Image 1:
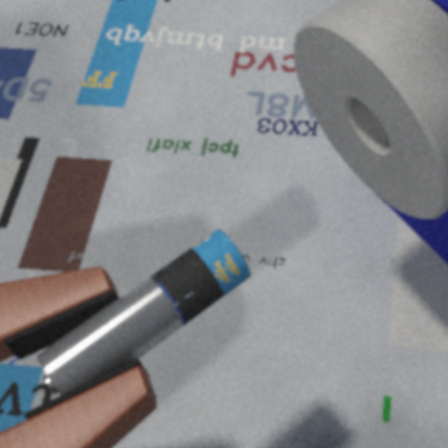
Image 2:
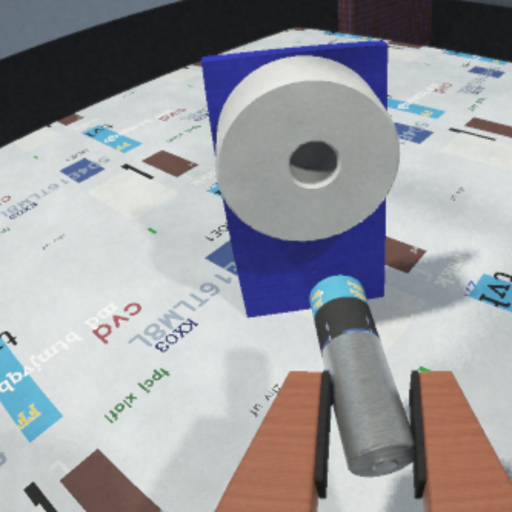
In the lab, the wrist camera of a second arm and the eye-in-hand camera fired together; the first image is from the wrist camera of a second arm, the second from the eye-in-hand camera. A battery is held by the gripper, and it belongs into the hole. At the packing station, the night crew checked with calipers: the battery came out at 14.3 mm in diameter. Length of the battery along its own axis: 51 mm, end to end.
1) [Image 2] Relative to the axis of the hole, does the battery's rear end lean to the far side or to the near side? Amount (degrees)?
0°
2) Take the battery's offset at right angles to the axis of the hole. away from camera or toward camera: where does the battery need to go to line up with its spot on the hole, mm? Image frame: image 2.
toward camera, 15.3 mm
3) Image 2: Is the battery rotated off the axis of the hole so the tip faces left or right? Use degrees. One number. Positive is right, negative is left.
1
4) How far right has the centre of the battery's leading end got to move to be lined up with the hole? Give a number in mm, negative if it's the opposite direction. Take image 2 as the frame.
4.3
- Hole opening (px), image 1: (367, 126)
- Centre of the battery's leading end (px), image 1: (234, 252)
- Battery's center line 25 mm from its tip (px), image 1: (148, 314)
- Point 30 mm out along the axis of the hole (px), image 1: (272, 194)
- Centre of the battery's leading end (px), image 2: (336, 295)
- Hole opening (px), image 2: (314, 165)
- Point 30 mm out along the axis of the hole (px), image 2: (330, 218)
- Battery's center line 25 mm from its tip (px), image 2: (356, 368)
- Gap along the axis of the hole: 42.3 mm
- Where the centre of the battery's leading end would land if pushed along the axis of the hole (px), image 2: (312, 207)
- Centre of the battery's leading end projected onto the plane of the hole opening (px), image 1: (363, 157)
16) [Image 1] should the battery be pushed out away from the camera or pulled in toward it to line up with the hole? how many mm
pulled in toward the camera, 14.8 mm
